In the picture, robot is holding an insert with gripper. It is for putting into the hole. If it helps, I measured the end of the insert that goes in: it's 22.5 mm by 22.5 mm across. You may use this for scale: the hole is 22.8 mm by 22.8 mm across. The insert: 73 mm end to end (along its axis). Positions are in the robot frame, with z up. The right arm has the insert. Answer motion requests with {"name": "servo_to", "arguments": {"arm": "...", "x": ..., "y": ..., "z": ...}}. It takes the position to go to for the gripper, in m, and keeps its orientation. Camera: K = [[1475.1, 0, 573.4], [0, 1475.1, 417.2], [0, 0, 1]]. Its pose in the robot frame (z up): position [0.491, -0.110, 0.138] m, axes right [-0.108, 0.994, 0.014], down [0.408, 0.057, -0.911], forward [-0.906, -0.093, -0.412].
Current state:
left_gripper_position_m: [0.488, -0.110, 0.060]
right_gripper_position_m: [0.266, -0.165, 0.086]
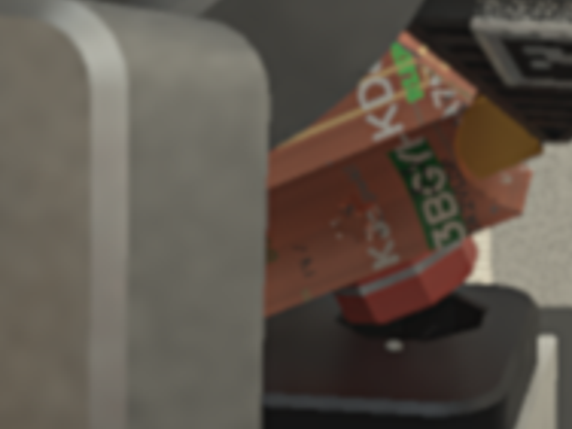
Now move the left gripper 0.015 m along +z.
{"name": "servo_to", "arguments": {"arm": "left", "x": 0.488, "y": -0.110, "z": 0.075}}
